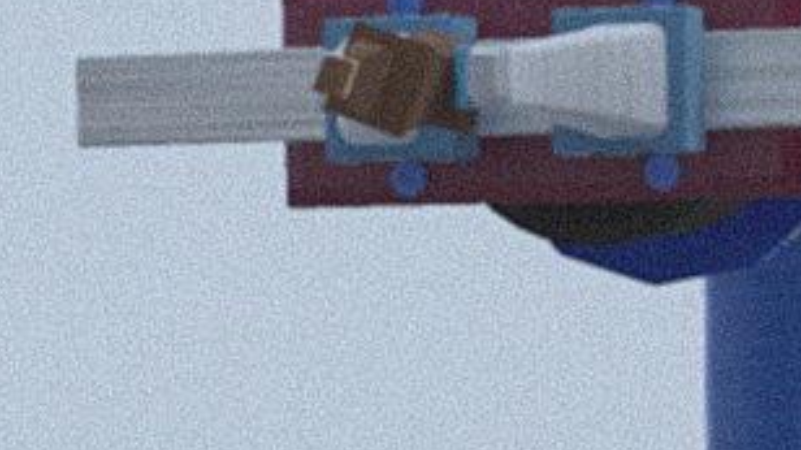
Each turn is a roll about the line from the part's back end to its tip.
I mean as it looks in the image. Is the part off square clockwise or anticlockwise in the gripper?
Clockwise
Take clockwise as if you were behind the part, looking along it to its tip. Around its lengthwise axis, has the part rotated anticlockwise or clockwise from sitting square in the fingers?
Anticlockwise
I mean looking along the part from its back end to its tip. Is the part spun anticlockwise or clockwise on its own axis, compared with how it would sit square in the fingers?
Anticlockwise
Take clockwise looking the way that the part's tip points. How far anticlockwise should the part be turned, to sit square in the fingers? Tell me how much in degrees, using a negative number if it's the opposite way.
-22
